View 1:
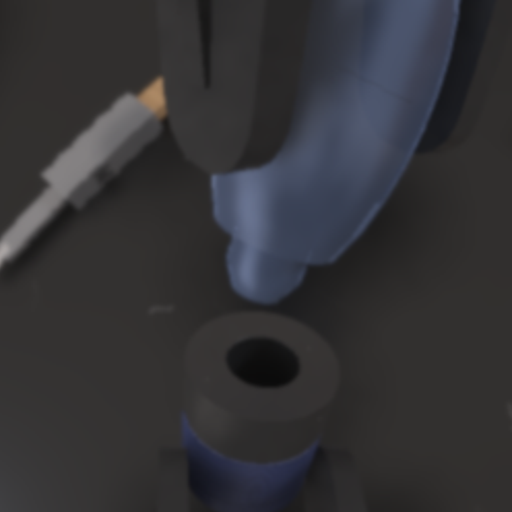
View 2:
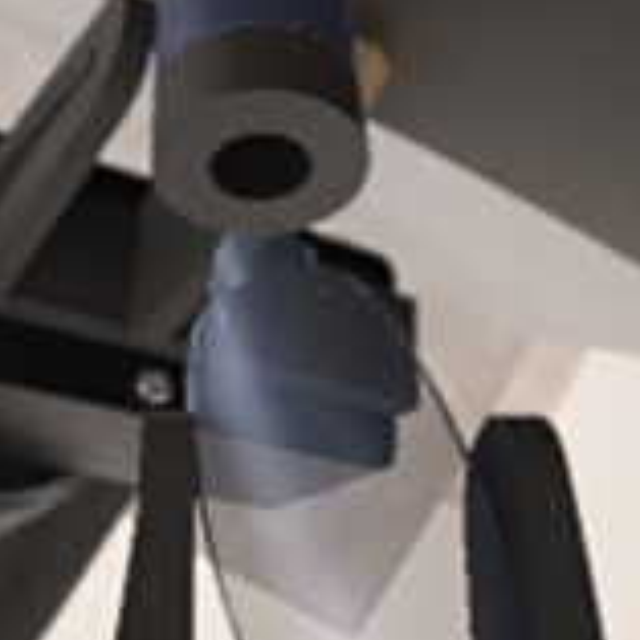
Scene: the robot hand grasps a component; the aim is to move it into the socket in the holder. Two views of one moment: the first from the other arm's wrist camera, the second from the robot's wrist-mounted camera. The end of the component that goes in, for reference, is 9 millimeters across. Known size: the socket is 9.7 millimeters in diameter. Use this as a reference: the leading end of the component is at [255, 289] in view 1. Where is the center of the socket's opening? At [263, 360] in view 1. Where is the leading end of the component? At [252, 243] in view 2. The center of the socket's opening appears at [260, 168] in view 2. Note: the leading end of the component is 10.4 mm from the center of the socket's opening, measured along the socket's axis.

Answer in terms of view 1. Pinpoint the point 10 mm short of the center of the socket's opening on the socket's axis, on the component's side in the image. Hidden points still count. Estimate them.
[274, 299]
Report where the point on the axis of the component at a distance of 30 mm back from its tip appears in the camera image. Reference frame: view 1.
[342, 45]
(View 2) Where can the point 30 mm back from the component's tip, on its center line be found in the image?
[361, 570]
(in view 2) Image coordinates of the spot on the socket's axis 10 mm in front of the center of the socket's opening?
[264, 254]
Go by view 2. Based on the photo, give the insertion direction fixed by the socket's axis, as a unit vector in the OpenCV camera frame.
[0.01, -0.87, 0.49]
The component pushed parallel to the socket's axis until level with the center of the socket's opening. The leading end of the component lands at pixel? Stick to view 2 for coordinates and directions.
[248, 153]
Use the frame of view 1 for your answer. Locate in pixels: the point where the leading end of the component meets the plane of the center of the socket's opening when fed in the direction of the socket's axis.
[247, 353]
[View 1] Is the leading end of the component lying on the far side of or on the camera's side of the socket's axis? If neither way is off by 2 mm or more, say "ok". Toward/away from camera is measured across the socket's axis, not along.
ok
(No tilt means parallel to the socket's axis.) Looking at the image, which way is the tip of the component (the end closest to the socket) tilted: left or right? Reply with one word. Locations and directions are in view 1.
left
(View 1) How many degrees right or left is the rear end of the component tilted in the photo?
11° right.
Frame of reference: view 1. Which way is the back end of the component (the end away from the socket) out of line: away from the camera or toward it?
Away from the camera
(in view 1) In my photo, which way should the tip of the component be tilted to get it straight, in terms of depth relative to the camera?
Away from the camera
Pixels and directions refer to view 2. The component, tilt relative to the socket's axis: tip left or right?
left
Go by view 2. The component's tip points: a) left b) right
a
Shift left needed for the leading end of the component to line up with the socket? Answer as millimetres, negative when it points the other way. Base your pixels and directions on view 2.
-1.0
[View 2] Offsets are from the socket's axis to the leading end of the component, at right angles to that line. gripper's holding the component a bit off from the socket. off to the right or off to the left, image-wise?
to the left
